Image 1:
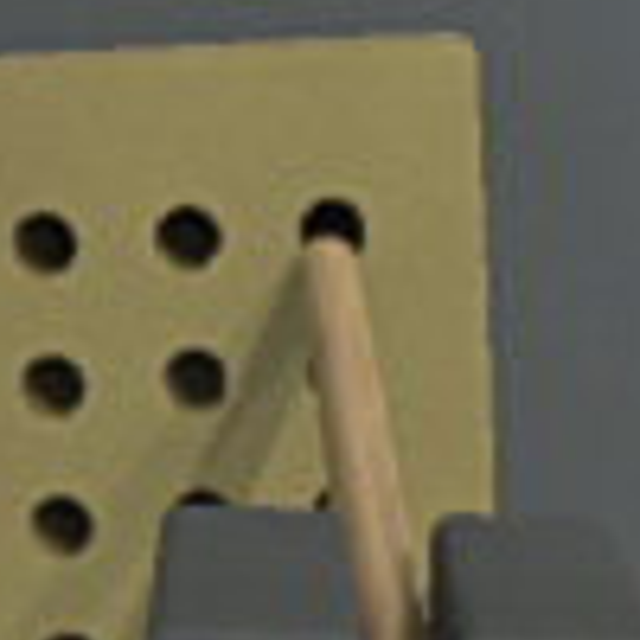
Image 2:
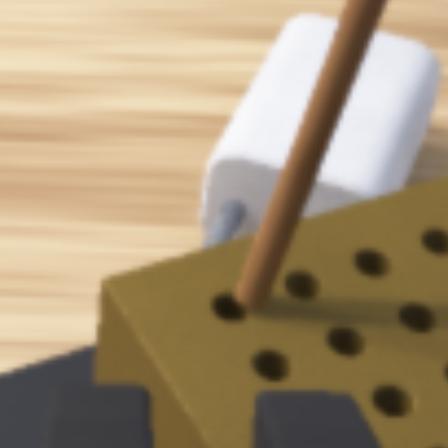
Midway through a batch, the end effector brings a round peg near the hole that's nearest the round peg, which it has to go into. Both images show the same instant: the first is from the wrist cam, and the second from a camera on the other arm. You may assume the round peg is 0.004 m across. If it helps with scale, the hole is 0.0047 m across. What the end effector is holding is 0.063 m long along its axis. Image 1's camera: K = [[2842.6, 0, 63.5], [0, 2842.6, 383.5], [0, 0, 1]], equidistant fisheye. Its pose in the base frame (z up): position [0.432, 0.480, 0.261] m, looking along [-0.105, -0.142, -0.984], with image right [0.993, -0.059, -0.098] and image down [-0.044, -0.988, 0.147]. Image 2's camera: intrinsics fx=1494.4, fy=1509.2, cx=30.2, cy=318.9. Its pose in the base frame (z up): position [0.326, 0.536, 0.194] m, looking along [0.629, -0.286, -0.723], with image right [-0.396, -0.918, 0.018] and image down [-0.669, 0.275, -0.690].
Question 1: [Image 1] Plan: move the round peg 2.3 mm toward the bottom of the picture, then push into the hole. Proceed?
No. That move goes the wrong way. Tilt the round peg's rear end 4° to the left and 14° toward the top of the picture, pivoting on its tip. Move the round peg 2.3 mm toward the top of the picture. Then push it straight in.
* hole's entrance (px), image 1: [331, 232]
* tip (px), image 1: [326, 266]
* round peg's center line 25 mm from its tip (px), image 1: [349, 406]
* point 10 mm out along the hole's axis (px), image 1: [330, 246]
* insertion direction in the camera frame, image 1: [0.10, -0.15, 0.98]
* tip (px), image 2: [250, 298]
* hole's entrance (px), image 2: [231, 306]
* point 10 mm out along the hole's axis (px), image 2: [241, 245]
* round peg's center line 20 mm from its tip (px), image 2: [305, 158]
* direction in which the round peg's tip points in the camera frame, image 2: [-0.22, 0.77, 0.60]
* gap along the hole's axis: 1.0 mm
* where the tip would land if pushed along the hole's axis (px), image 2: [249, 304]
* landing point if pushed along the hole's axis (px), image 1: [326, 264]
